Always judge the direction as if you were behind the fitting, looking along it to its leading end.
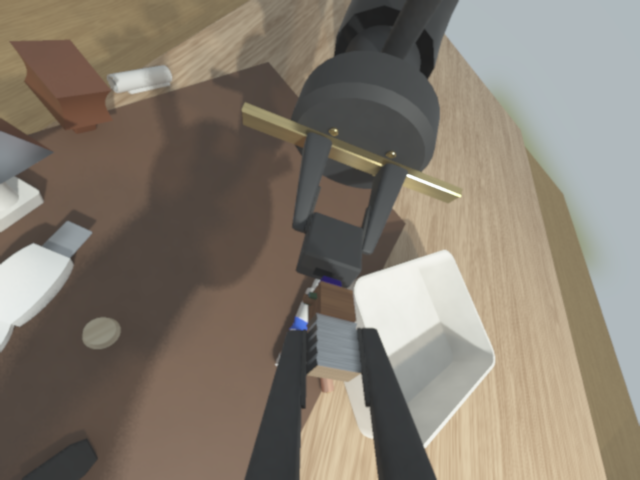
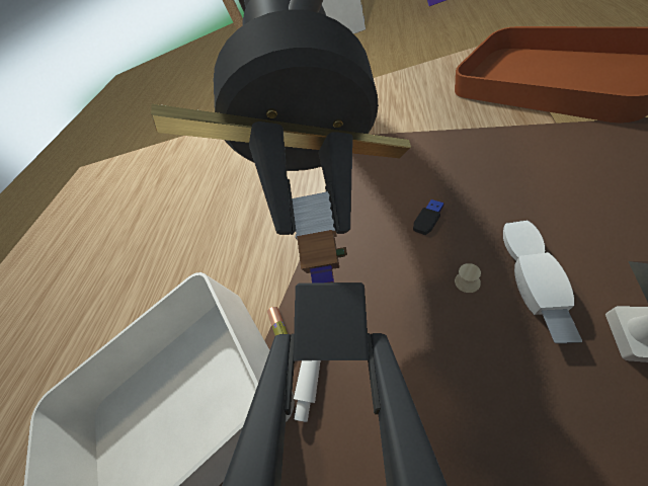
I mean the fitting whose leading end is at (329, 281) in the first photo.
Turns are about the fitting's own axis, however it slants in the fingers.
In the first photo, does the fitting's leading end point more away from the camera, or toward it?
away
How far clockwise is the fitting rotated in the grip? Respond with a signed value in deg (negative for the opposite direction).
28
